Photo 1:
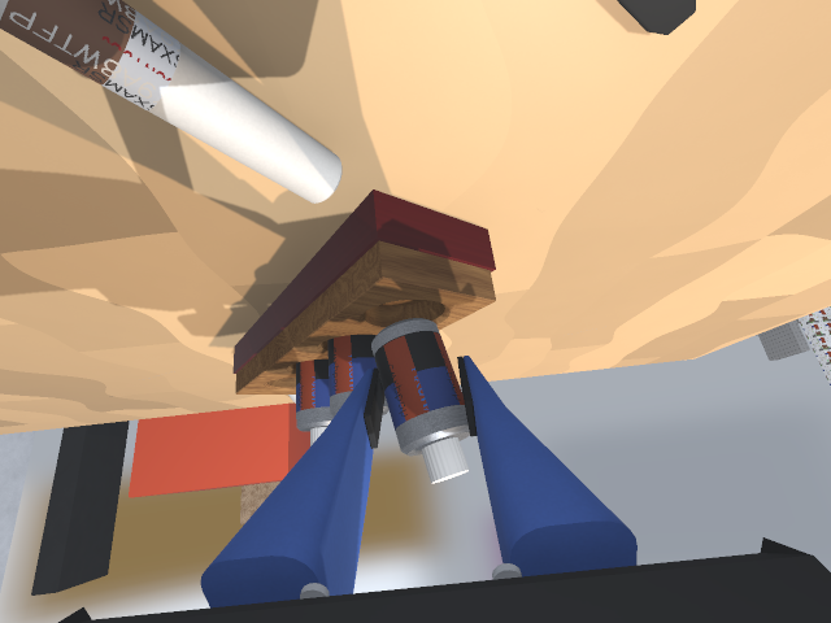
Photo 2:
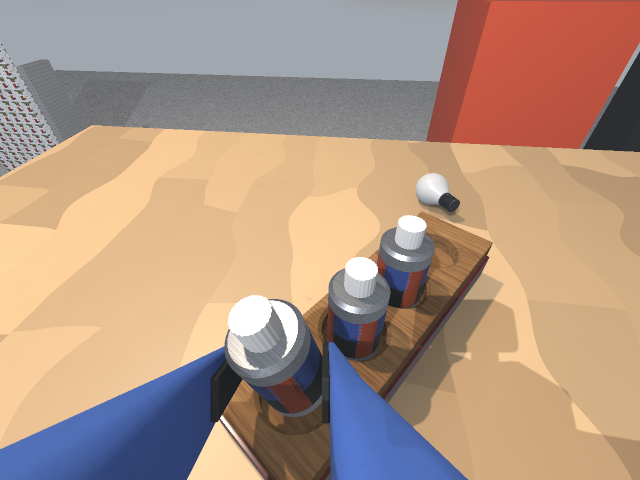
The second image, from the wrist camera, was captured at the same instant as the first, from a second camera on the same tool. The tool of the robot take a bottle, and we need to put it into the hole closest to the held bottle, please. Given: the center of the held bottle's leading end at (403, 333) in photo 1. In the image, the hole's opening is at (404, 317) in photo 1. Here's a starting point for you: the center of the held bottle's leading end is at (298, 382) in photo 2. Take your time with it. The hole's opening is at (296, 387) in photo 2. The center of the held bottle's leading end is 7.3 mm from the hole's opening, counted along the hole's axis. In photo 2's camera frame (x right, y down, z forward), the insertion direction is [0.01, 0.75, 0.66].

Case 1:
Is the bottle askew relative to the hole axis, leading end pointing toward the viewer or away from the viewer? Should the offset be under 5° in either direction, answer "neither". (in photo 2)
neither

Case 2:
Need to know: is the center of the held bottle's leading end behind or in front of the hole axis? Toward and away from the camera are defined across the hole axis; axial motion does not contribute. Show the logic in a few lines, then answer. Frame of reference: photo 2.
Photo 2: leading end at (298, 382), hole at (296, 387)
Photo 1: leading end at (403, 333), hole at (404, 317)
Let g be the gap along the axis, d the offset away from photo 2's camera, and s the offset to the right in photo 2
s ≈ 1.1 mm
In photo 2 it looks 1.9 mm out along the axis: 0.41 g + 0.91 d - 0.01 s = 1.9
In photo 1 it looks 6.5 mm out along the axis: 0.94 g + 0.33 d + 0.1 s = 6.5
Solving: g = 7.2 mm, d = -1.1 mm
Answer: in front

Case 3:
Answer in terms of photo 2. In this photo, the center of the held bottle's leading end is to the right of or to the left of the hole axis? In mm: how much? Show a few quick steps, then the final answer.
Leading end at (298, 382), hole at (296, 387)
Gap along the axis ≈ 7.3 mm
Pushed straight in, it lands at (299, 389)
Its miss has a component of 2.3 px to the right
Scale that way ≈ 2.15 px/mm
Offset = 2.3 / 2.15 = 1.1 mm
Answer: right, 1.1 mm

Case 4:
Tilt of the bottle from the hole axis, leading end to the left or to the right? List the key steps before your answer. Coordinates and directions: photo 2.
Leading end at (298, 382)
50 mm back along its center line: (260, 329)
If it were straight, that would be at (291, 317)
The difference has a component of 31.7 px to the left
At about 2.94 px/mm, that's 31.7 / 2.94 = 10.8 mm
Its rear end leans asin(10.8 / 50) = 12° that way, so its leading end points to the right
Answer: right
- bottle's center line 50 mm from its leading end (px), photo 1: (441, 449)
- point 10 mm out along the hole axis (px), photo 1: (407, 339)
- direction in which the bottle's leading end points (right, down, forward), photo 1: [-0.30, -0.85, 0.44]
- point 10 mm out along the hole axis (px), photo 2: (295, 377)
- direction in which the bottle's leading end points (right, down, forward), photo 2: [0.21, 0.68, 0.71]
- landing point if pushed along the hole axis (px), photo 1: (401, 317)

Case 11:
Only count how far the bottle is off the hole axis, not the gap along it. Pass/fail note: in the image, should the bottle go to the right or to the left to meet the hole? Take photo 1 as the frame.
To the right
